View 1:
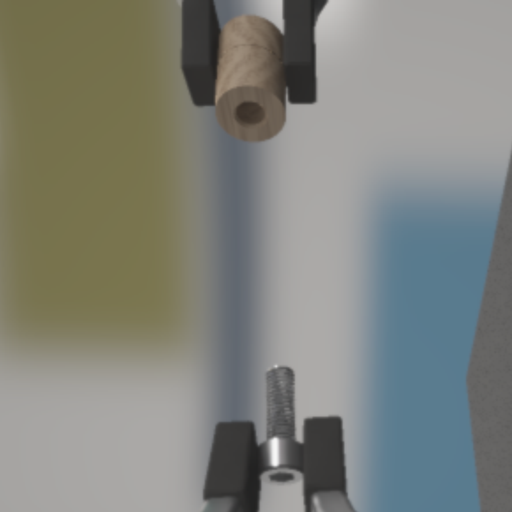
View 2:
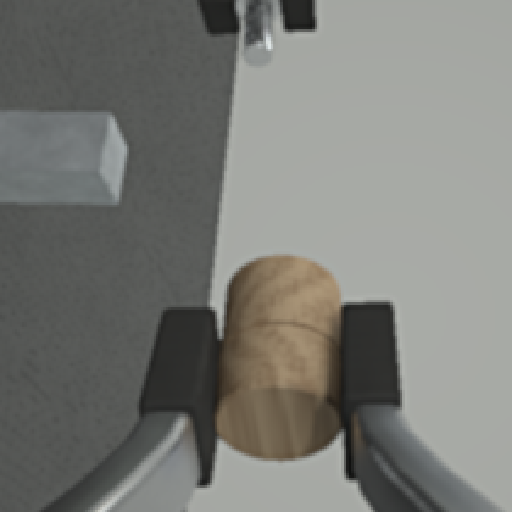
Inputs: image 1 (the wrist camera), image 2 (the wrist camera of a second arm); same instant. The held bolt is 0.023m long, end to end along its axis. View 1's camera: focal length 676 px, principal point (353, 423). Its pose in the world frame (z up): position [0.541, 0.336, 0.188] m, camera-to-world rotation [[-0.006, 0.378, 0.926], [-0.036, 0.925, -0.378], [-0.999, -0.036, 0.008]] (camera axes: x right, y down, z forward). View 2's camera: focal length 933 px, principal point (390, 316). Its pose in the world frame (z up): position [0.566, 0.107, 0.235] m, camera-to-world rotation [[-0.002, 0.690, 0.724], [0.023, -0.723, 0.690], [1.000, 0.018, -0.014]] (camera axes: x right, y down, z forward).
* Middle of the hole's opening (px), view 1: (250, 115)
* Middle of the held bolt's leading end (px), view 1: (280, 372)
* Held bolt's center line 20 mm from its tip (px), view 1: (281, 461)
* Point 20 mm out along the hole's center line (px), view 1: (248, 180)
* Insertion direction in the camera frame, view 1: [-0.04, -0.93, 0.38]
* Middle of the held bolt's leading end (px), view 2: (257, 55)
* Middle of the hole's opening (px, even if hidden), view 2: (283, 297)
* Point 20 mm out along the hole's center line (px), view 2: (287, 210)
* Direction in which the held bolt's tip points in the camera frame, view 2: [0.07, 0.77, -0.63]
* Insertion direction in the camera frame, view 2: [0.05, 0.72, -0.69]
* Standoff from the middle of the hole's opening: 69.7 mm
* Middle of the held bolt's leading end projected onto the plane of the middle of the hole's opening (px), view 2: (234, 302)
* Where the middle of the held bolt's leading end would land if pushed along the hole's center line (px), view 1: (281, 116)
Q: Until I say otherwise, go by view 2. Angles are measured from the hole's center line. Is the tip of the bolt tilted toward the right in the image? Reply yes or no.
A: yes
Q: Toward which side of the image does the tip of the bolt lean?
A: Right
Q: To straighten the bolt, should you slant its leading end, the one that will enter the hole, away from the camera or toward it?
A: toward
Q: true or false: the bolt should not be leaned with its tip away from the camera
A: true
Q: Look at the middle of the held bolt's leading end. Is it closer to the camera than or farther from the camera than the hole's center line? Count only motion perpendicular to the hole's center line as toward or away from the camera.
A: Farther
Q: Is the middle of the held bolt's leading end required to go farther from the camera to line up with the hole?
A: No
